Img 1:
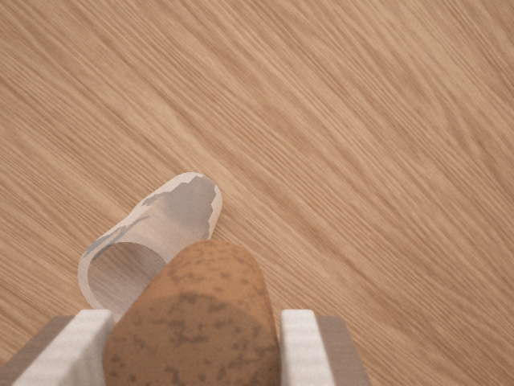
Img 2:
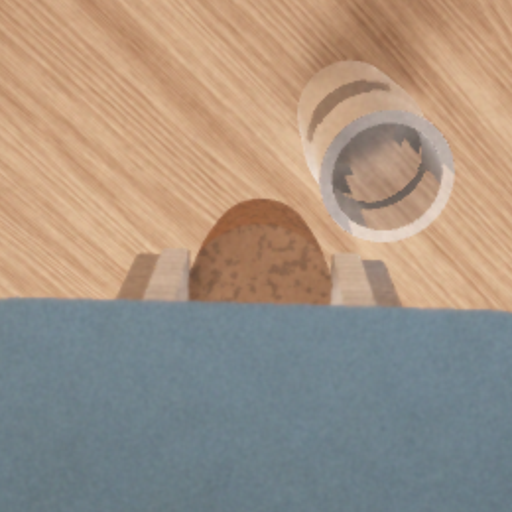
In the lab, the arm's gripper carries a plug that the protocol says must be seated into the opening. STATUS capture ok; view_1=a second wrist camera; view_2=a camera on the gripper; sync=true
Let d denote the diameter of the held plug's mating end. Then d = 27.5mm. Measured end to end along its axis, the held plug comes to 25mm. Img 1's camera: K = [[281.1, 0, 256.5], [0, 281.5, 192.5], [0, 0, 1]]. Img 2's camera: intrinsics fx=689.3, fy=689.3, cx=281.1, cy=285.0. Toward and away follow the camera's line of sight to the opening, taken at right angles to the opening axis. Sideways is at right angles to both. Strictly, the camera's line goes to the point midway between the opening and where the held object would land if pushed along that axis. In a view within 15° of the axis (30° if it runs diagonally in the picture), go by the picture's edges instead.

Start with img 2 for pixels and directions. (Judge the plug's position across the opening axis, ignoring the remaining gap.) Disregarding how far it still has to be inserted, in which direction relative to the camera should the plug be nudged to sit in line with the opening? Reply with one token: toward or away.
toward
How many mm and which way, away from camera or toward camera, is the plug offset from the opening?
2 mm away from the camera.
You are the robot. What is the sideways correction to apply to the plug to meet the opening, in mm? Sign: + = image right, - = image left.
+34 mm
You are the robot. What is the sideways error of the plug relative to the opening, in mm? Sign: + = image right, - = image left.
-34 mm
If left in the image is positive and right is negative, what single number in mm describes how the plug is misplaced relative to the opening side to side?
+34 mm
